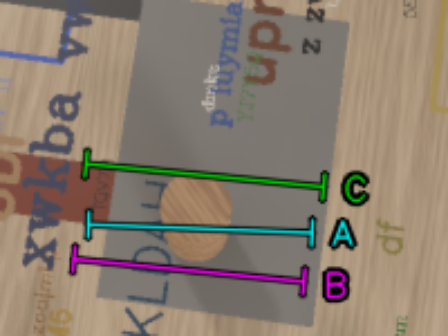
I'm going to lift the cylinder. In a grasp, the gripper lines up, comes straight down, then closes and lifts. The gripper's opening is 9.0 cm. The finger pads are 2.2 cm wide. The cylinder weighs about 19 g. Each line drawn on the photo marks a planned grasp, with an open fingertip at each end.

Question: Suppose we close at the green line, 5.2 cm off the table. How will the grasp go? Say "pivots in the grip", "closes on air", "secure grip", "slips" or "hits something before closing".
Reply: secure grip
